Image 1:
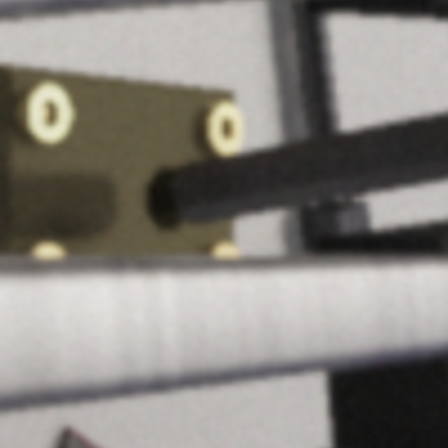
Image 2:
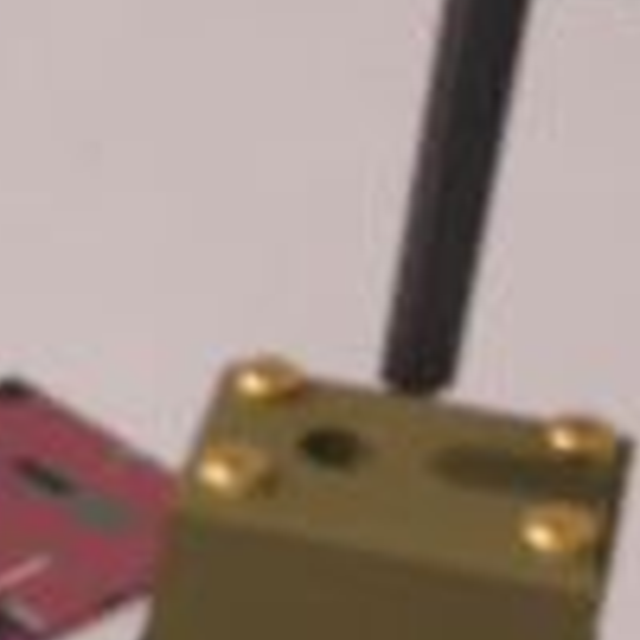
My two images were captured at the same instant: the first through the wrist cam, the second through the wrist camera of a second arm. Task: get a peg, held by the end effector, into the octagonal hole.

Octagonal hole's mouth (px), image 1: x=168, y=199
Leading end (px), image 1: x=194, y=194
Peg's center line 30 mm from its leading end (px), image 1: x=398, y=155
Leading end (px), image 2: x=417, y=373
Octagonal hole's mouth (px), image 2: x=339, y=447
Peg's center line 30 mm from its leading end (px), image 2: x=467, y=105
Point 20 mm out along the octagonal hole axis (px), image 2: x=377, y=269
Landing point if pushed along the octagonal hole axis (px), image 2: x=397, y=460
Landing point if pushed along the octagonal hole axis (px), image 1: x=136, y=194
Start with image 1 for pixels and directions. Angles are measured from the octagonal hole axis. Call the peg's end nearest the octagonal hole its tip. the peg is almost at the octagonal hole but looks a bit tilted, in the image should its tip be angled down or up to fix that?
its tip should be angled up.
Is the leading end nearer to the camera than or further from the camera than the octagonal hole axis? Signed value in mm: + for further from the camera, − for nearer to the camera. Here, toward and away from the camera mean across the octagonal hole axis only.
-5.7
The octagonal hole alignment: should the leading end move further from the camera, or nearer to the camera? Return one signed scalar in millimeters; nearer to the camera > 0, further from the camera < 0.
-5.7
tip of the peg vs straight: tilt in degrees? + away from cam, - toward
-2°
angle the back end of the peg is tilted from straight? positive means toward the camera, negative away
-2°
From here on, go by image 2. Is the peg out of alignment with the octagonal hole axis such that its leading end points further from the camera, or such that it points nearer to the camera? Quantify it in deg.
Further, 7 degrees
